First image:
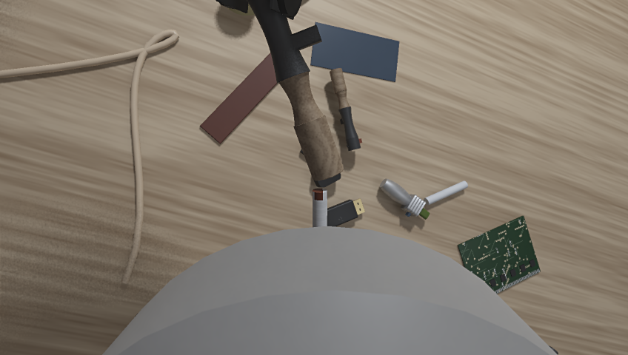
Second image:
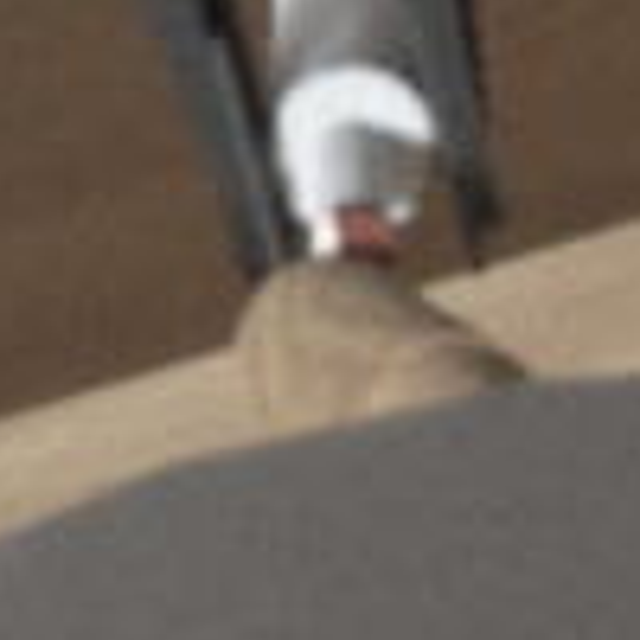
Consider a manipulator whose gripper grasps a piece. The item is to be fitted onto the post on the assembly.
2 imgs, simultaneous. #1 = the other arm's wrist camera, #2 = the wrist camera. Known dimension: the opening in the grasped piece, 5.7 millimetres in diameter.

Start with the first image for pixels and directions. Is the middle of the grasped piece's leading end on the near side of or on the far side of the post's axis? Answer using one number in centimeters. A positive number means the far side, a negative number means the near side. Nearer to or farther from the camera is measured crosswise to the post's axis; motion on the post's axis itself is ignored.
+0.43

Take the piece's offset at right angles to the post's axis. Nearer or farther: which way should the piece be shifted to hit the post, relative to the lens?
Nearer

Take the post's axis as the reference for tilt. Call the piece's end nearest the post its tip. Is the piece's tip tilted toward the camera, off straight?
Yes.

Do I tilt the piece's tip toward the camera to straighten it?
No.

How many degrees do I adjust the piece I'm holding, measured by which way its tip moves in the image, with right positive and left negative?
-20°

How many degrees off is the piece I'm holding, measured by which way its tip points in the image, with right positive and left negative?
20°

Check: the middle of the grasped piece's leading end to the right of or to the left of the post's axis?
right

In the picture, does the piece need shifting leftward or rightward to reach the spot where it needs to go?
It needs shifting leftward.
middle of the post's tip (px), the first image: (319, 190)
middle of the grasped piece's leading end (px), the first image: (328, 174)
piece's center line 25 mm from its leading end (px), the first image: (305, 110)
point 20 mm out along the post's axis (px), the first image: (320, 136)
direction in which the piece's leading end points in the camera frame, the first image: [0.34, 0.92, 0.21]
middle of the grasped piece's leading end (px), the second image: (323, 344)
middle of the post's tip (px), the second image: (355, 251)
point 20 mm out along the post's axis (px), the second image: (359, 342)
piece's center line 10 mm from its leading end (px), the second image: (379, 384)
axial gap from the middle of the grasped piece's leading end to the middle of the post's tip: 0.48 cm
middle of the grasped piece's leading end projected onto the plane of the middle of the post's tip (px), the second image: (323, 322)
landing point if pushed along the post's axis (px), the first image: (328, 186)

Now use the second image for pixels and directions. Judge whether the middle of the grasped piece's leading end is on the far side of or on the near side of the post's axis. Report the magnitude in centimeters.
0.49 cm to the far side

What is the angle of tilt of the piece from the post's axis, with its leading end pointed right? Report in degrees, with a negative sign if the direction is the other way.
-20
